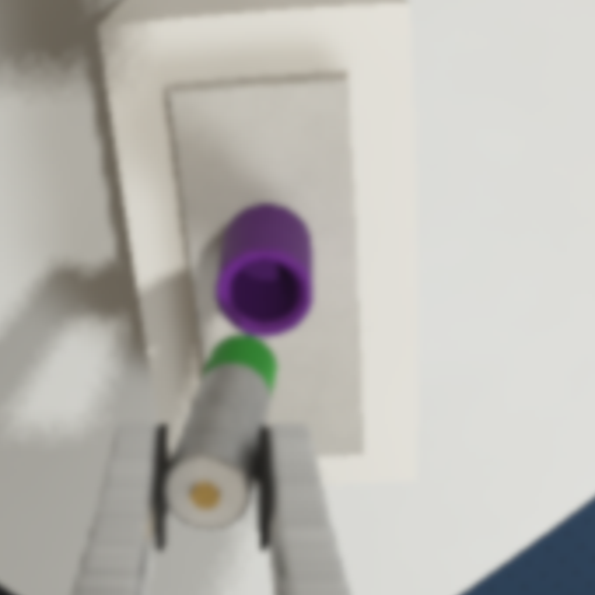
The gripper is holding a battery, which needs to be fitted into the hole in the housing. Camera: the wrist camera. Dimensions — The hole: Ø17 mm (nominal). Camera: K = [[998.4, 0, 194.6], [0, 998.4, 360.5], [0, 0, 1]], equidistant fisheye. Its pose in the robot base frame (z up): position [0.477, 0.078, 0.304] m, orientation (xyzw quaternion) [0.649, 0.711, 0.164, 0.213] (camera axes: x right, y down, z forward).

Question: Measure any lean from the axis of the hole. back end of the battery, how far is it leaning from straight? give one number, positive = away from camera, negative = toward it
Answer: -6°
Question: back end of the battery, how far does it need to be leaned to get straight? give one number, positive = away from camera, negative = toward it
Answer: +6°
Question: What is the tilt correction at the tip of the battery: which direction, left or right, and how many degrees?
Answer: Left, 4°
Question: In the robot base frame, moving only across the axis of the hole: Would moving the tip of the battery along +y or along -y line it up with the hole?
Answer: +y
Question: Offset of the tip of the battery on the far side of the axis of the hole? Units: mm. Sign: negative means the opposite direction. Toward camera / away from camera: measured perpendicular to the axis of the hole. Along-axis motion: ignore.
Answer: -2
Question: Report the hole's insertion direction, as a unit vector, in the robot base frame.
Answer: [0.00, 0.00, -1.00]
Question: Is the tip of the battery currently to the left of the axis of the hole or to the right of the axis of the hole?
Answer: left
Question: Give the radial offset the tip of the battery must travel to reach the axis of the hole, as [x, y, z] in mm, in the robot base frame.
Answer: [1.9, 3.5, 0.0]
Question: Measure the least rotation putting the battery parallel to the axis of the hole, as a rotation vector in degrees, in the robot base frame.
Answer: [-5, 6, 0]
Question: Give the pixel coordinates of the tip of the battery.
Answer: [243, 365]
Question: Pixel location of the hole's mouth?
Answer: [264, 294]
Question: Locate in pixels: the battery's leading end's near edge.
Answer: [245, 333]
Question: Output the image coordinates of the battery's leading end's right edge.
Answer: [277, 369]
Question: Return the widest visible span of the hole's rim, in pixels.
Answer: 71 px
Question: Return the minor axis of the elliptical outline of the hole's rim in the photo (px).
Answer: 63 px
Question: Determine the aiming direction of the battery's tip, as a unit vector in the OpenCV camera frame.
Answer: [0.16, -0.41, 0.90]
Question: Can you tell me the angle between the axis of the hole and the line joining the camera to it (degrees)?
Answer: 27 deg
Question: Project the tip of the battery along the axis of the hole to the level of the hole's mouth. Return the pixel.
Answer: [250, 286]
